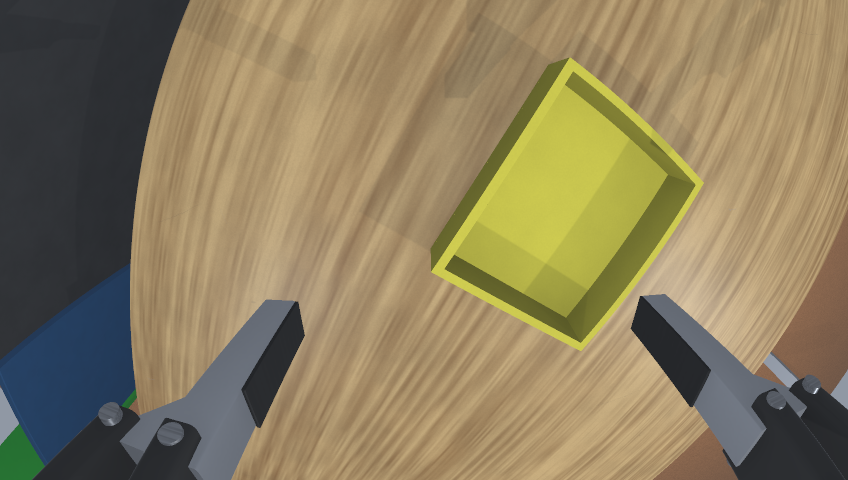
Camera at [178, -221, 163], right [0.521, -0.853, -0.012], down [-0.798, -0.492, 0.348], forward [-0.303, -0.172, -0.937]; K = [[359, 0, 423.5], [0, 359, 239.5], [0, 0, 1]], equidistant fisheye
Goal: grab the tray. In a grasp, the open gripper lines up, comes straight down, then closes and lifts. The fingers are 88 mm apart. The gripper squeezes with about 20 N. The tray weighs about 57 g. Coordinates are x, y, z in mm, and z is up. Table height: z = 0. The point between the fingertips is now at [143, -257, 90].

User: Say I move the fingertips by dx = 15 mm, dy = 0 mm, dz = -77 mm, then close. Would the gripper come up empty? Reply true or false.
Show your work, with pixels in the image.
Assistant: Open fingertips: [373, 197] and [570, 198]
Their height above the table: 13 mm
Way in: clear.
The fingers overlap it by 14 mm from their tips.
Width at the pads: 10 mm
Once gripped, the pads press on it head-on.
Weight: about 57 g
Center of mass: [569, 211], 46 mm horizontally from the middle of where it's gripped
The pads can hold that.
Answer: false

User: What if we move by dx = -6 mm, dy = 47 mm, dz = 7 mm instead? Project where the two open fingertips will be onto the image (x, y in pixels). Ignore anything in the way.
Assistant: [139, 254] and [491, 257]

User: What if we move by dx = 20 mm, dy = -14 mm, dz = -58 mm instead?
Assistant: [402, 214] and [615, 216]

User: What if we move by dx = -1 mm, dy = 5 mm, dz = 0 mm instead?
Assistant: [284, 310] and [623, 307]
